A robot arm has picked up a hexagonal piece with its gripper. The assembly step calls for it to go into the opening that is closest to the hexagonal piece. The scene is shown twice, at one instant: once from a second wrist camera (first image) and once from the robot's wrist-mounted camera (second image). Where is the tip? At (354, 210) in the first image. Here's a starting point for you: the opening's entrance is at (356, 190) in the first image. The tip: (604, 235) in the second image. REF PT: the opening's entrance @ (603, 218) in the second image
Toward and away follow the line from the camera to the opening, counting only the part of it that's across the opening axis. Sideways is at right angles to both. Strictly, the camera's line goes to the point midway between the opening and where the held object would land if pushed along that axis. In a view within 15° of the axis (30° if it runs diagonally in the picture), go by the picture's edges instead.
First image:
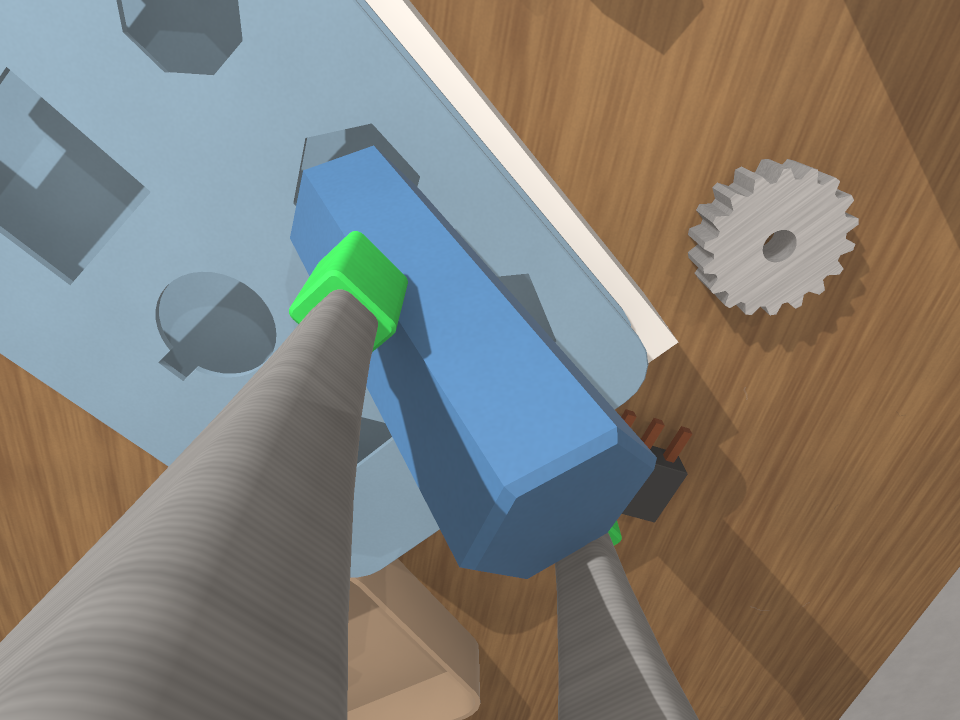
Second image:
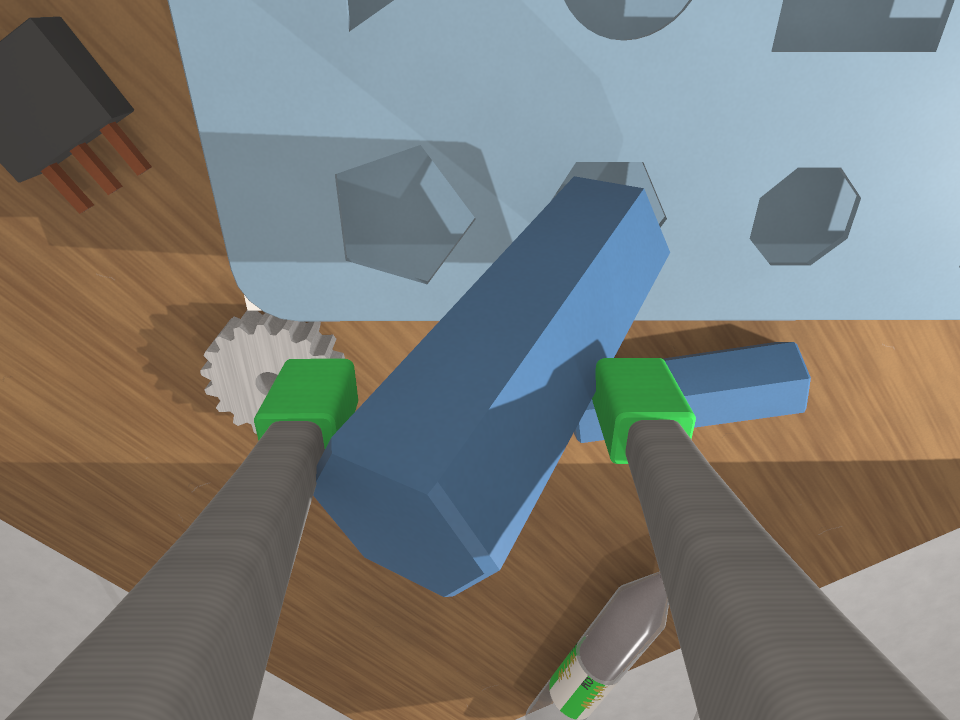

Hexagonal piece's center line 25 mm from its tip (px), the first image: (400, 276)
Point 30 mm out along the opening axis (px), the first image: (329, 230)
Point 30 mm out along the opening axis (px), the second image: (633, 271)
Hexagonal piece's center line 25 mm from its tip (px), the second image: (558, 298)
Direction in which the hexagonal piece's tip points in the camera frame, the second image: [0.47, -0.59, 0.66]
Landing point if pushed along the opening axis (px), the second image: (594, 218)
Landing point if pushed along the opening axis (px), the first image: (362, 196)
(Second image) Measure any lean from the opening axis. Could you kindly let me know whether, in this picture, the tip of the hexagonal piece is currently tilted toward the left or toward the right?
The tip is tilted toward the right.
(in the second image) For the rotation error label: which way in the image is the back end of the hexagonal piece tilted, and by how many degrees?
Left, 29°
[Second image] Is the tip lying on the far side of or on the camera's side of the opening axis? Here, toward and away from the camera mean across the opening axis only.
Camera's side
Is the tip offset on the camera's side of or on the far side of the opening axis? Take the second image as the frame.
Camera's side
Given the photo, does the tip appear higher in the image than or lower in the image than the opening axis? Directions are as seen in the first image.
Lower
